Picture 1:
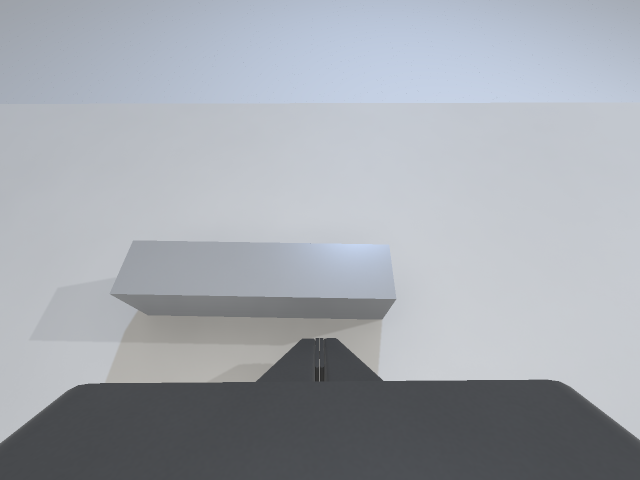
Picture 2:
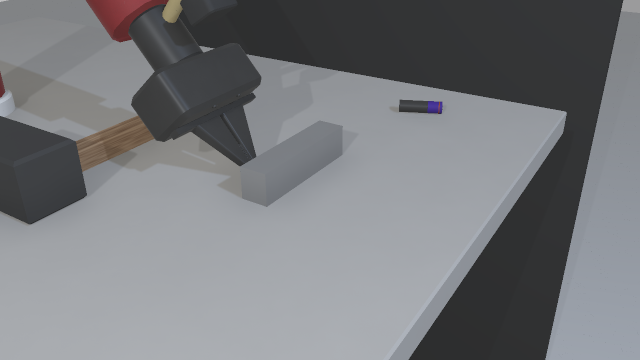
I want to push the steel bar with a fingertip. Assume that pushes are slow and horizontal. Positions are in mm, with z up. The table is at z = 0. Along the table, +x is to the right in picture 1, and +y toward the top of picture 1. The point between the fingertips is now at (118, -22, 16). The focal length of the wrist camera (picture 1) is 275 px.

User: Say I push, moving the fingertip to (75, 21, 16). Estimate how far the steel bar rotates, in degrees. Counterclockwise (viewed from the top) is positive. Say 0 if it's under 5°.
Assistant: 0
